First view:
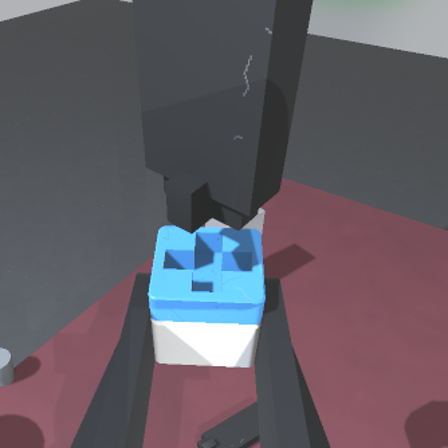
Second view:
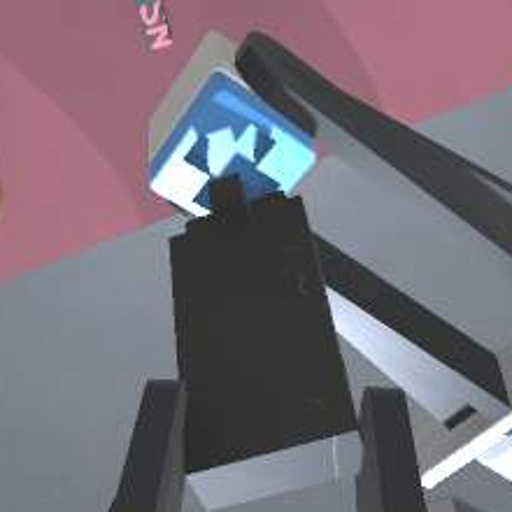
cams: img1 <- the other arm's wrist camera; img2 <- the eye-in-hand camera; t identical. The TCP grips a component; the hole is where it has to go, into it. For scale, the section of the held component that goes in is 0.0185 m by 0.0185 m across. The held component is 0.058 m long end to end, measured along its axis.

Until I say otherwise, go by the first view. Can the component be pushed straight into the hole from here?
Not yet. Twist the component 36° anticlockwise, as seen from its back end. Then guide it straight in.
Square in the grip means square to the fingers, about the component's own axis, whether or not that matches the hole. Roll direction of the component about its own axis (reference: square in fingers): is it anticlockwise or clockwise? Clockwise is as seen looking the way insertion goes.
Anticlockwise
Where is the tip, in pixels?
(209, 205)
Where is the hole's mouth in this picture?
(208, 260)
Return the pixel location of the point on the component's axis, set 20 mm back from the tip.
(213, 102)
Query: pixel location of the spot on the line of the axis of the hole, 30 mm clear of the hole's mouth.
(212, 126)
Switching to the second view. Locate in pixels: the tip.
(238, 217)
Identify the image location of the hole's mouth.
(232, 172)
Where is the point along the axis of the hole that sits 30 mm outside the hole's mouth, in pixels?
(246, 273)
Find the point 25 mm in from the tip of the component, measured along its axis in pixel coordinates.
(253, 310)
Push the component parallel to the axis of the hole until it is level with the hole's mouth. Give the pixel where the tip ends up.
(232, 172)
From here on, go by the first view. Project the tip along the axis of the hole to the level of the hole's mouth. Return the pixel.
(207, 260)
